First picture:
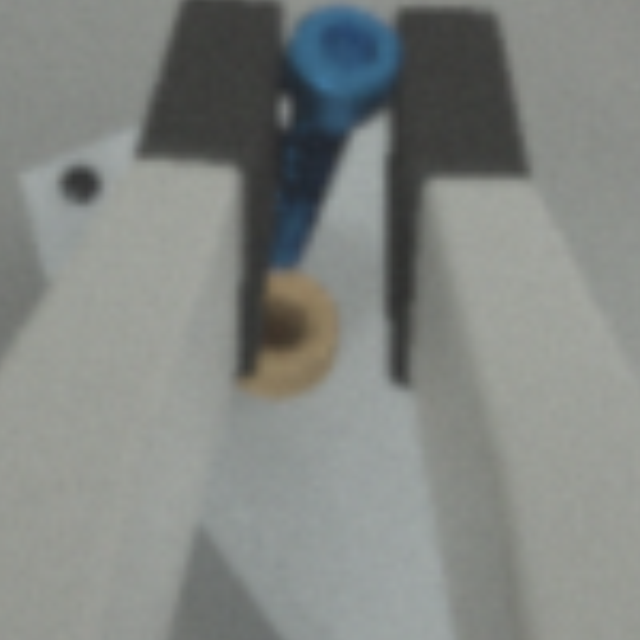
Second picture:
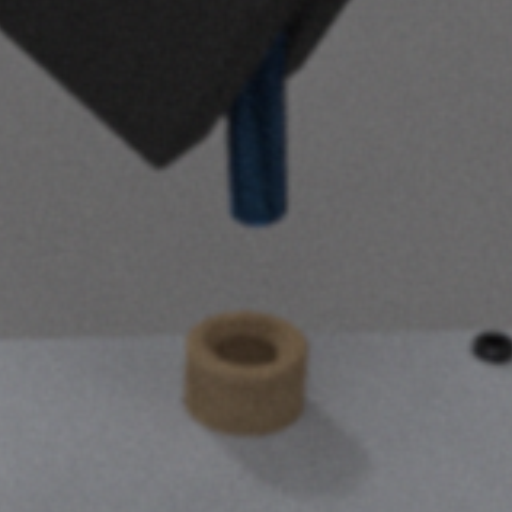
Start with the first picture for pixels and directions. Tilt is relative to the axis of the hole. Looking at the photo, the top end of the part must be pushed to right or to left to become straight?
left
